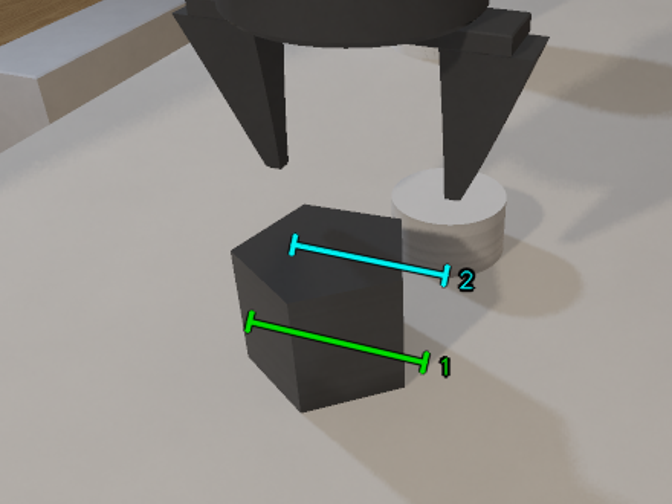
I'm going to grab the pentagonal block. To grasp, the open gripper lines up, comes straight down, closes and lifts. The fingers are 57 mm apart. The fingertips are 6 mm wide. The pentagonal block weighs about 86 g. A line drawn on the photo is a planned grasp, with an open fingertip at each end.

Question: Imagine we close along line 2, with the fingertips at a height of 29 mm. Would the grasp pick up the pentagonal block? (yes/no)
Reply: yes
